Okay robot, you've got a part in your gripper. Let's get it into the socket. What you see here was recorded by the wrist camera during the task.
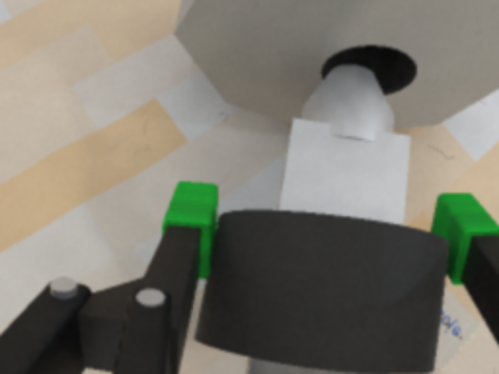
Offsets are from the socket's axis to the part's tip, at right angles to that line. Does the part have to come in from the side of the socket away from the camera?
No
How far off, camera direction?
3.8 mm too close to the camera.
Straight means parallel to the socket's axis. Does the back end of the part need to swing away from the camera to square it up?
No
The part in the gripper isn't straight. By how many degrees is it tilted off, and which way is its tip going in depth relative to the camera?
6°, tip toward the camera
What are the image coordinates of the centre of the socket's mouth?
(369, 73)
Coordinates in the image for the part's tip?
(352, 75)
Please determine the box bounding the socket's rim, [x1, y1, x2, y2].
[324, 47, 413, 95]
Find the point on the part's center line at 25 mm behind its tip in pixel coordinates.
(342, 160)
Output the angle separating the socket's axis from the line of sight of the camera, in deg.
58
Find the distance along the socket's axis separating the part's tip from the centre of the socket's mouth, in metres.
0.0029
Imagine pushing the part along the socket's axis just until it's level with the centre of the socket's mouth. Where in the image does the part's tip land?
(352, 66)
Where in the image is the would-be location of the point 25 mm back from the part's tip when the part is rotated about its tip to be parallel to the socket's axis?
(351, 157)
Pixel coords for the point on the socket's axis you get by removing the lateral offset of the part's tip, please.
(369, 81)
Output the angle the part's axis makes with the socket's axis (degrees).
8
